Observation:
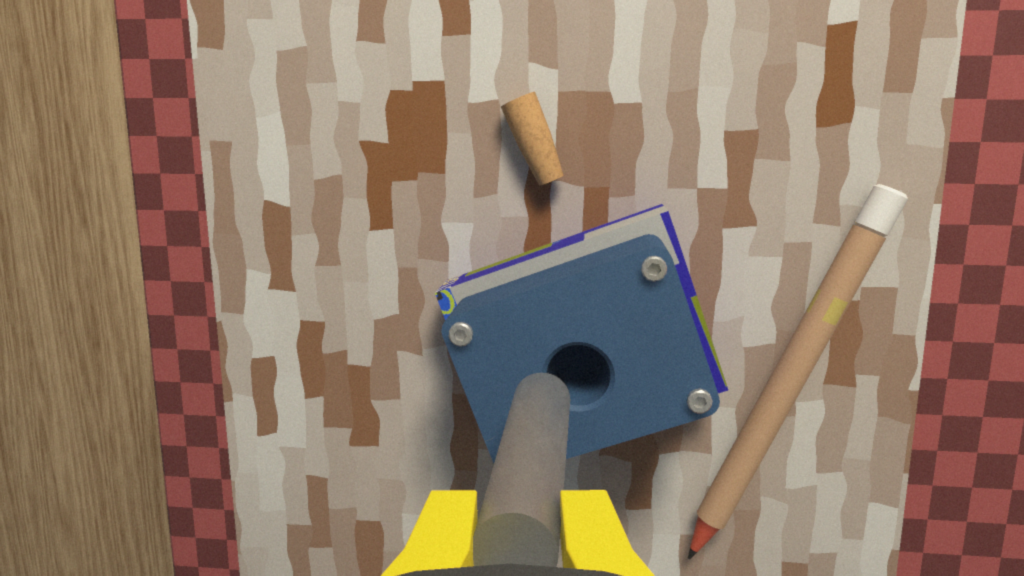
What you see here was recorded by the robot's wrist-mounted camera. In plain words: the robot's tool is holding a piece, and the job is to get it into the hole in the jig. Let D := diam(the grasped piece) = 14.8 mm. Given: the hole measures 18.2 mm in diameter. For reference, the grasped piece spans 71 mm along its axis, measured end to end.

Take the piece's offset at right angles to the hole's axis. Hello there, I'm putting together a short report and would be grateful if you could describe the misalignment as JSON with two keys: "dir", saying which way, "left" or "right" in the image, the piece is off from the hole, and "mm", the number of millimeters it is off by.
{"dir": "left", "mm": 9.0}

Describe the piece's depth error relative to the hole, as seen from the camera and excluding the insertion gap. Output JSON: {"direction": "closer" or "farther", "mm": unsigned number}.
{"direction": "farther", "mm": 1.6}

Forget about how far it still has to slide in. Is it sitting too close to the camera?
No
